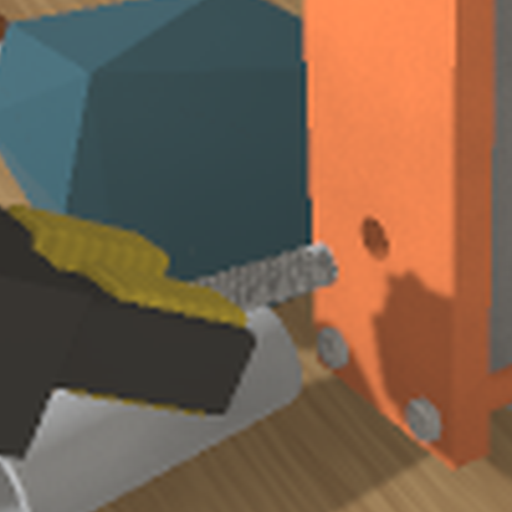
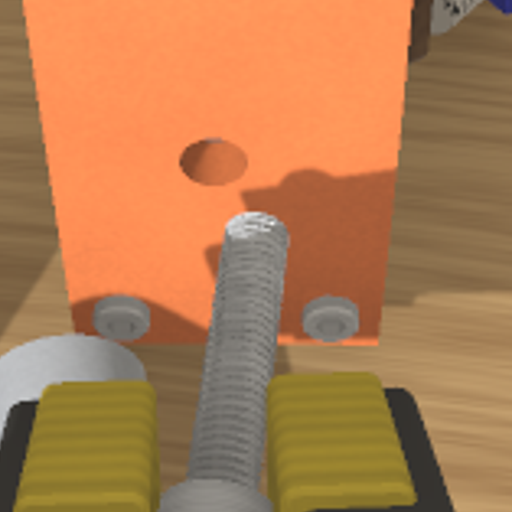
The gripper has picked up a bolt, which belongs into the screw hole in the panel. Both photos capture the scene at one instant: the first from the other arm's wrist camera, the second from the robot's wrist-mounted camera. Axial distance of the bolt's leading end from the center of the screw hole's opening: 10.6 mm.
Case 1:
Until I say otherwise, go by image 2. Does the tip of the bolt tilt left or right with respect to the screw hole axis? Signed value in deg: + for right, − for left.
6
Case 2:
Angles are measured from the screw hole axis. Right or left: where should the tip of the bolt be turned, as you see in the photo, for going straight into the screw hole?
left
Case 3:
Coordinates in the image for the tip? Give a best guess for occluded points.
(256, 232)
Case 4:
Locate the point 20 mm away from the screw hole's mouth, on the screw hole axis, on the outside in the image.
(209, 327)
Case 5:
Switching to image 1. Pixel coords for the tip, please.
(327, 263)
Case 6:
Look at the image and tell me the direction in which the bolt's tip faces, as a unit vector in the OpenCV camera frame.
[0.91, -0.25, 0.33]
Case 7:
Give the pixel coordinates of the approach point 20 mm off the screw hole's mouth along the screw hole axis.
(251, 284)
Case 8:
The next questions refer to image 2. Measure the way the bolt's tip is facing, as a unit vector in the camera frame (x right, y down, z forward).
[0.16, -0.82, 0.55]
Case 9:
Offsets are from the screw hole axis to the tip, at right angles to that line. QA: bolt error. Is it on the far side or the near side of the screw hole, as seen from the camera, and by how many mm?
Near side, 1.9 mm
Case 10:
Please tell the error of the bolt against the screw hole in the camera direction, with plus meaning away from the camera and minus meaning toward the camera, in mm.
-1.9 mm
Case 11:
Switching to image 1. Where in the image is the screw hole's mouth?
(375, 239)
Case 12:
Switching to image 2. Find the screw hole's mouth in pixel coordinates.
(213, 162)
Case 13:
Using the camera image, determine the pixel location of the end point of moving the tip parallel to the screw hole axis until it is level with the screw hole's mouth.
(256, 149)
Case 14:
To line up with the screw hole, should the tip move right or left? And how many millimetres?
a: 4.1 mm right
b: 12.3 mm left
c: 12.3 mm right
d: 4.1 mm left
d
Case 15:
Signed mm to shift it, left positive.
4.1 mm
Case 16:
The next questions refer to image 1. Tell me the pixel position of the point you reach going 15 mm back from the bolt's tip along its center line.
(225, 294)
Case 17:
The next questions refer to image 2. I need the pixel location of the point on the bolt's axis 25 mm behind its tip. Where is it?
(224, 466)
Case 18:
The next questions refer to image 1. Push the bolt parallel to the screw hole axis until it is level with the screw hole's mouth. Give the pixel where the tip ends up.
(392, 239)
